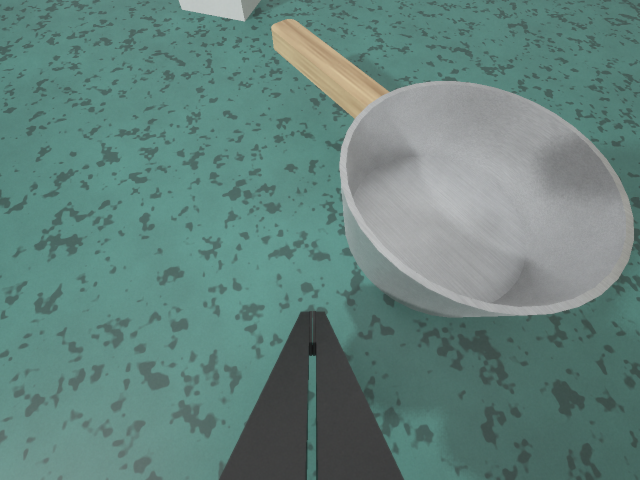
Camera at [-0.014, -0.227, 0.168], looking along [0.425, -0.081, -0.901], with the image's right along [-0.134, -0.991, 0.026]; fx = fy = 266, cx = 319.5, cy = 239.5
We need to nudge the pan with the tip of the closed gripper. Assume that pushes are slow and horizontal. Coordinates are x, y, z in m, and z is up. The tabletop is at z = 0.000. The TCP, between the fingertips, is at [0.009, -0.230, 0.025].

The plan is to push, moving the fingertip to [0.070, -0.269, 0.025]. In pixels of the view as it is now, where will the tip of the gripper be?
[362, 211]

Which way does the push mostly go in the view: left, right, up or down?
up

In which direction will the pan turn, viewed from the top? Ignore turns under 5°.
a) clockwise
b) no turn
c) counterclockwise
a
